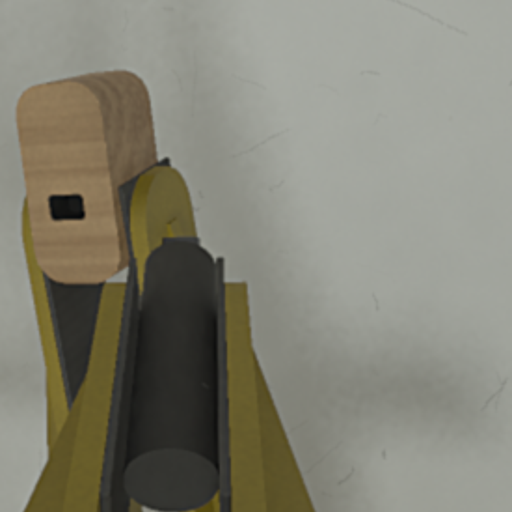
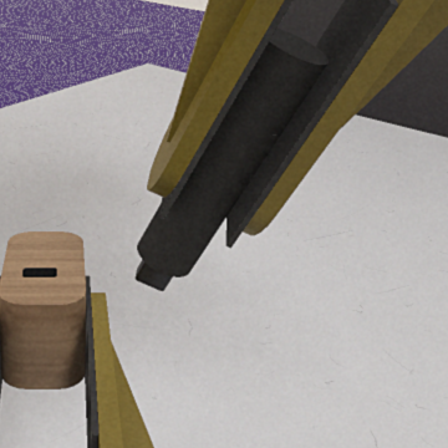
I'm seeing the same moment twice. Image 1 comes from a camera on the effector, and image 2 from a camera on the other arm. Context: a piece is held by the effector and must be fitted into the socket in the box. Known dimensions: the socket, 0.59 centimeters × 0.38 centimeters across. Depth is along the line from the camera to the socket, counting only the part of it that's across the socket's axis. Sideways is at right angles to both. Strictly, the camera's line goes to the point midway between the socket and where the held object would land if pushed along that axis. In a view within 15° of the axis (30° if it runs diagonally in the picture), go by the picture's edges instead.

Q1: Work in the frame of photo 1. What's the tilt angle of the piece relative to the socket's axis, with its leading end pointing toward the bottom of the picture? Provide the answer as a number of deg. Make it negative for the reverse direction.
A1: -24
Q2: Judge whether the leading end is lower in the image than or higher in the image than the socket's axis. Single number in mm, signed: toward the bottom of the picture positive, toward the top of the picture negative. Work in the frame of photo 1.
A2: 12.5
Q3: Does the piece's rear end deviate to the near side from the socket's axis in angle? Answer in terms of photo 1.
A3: yes
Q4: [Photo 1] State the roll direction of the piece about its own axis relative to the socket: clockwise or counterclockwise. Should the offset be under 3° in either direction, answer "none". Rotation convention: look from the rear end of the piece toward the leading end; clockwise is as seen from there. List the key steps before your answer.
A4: Across its leading end, its midline runs from (162, 246) to (200, 246)
Matched to the socket, that would run from (162, 249) to (199, 243)
So it's rolled about 10° clockwise
Final answer: clockwise
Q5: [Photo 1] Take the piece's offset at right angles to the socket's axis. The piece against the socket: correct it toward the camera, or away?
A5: away
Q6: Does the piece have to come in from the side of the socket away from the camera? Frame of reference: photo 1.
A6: No
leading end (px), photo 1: (181, 246)
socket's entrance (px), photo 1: (66, 207)
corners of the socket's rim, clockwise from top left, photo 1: (47, 195), (82, 194), (85, 219), (51, 220)
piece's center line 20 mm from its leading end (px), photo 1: (177, 330)
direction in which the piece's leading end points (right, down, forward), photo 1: [0.03, -0.41, 0.91]
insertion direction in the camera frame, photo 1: [0.42, -0.16, 0.90]
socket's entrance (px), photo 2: (39, 272)
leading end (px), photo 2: (150, 280)
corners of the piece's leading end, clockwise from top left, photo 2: (136, 267), (165, 280), (163, 292), (134, 280)
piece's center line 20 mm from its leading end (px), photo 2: (204, 191)
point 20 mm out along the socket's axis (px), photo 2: (38, 163)
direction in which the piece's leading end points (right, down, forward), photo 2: [-0.34, 0.74, 0.58]
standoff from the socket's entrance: 1.4 mm
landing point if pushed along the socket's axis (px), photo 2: (149, 287)
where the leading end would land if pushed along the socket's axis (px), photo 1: (185, 243)
